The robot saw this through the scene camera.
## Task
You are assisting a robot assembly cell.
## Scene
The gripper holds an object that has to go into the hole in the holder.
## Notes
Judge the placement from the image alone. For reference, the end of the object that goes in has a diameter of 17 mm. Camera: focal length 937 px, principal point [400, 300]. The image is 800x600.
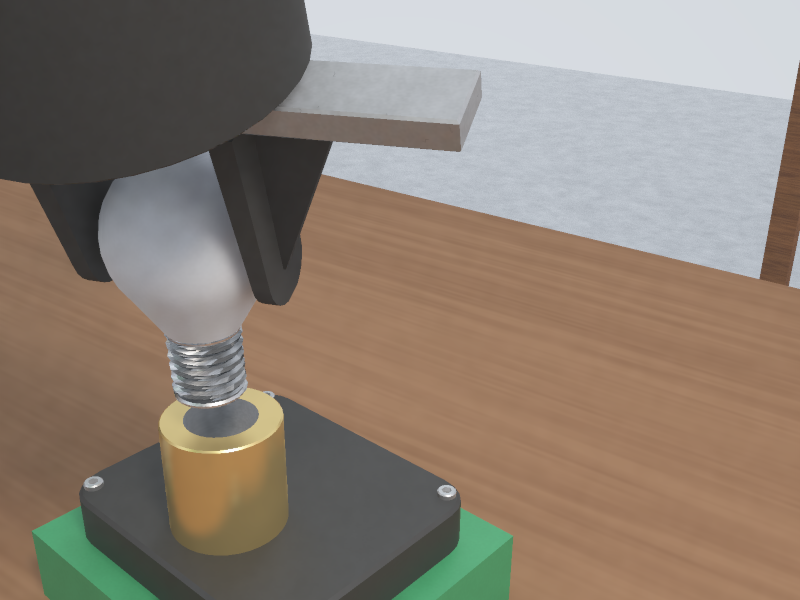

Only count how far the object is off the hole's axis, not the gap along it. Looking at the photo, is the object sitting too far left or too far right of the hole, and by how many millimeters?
Too far left, 2 mm
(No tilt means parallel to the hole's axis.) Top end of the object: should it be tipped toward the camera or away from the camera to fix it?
away
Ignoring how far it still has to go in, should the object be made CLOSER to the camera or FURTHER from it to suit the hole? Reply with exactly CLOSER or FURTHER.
FURTHER
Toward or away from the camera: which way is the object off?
Toward the camera
